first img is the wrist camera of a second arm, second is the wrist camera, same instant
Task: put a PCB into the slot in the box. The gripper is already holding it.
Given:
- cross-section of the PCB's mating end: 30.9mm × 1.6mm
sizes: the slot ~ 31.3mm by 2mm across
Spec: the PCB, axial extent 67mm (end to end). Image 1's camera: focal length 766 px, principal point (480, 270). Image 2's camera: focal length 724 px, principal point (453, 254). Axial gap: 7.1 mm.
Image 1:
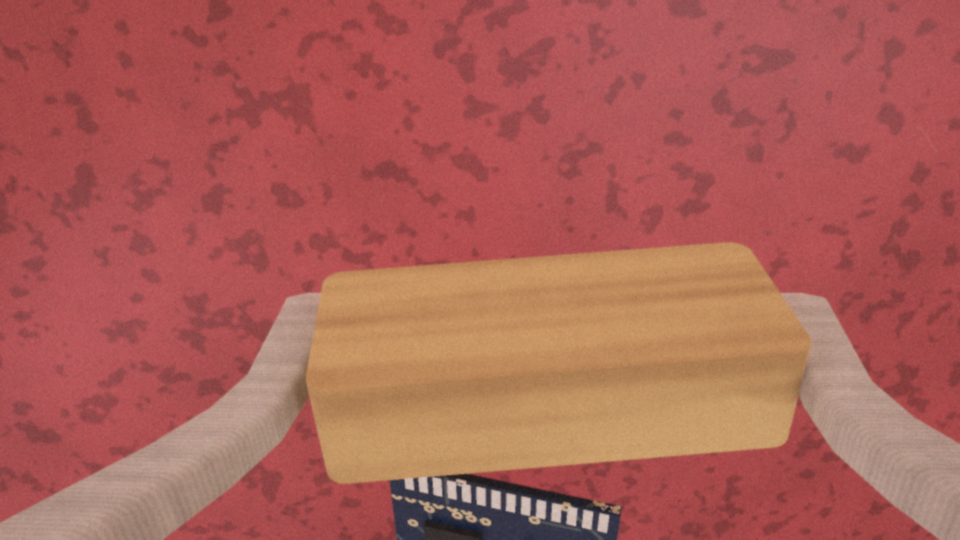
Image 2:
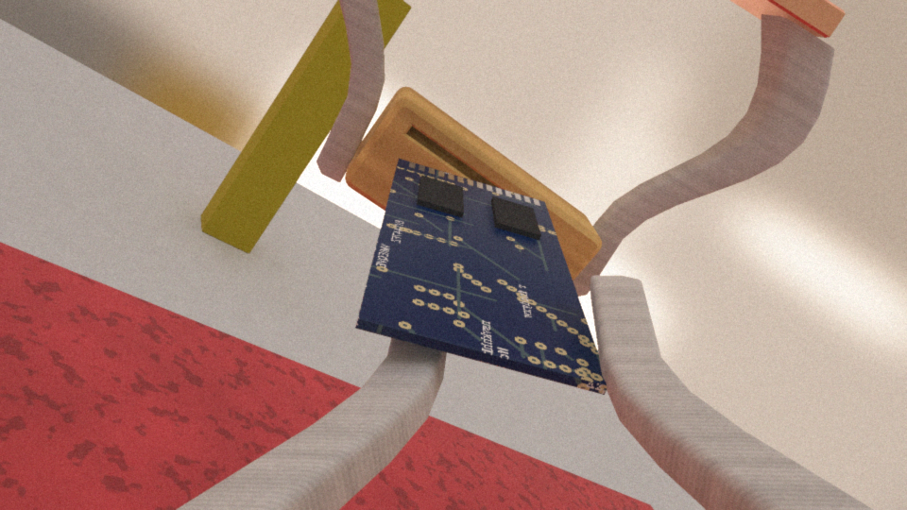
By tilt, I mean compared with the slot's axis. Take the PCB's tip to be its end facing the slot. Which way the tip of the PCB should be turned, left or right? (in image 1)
It should be turned to the left.
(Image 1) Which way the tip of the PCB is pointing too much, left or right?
It points too much to the right.
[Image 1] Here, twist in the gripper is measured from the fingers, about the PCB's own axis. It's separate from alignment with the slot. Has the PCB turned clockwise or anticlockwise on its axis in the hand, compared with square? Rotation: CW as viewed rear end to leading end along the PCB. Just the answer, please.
clockwise
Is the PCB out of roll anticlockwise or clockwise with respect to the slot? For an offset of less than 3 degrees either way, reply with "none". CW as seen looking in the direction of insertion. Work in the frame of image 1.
anticlockwise
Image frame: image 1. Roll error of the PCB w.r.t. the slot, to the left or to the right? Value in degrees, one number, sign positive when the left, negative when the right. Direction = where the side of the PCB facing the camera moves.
19
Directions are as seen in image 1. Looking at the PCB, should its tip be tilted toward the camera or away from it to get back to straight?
away
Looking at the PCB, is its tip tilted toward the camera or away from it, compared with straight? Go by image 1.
toward
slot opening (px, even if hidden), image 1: (500, 446)
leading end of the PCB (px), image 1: (501, 484)
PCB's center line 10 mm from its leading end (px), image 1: (501, 532)
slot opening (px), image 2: (469, 173)
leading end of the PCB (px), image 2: (471, 183)
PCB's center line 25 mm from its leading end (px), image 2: (474, 228)
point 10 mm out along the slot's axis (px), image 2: (473, 187)
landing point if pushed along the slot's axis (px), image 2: (469, 173)
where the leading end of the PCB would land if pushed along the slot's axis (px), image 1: (499, 446)
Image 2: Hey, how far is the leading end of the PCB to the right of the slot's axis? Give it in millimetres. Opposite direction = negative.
-0.1
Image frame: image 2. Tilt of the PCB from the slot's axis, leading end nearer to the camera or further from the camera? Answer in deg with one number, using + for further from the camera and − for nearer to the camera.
0
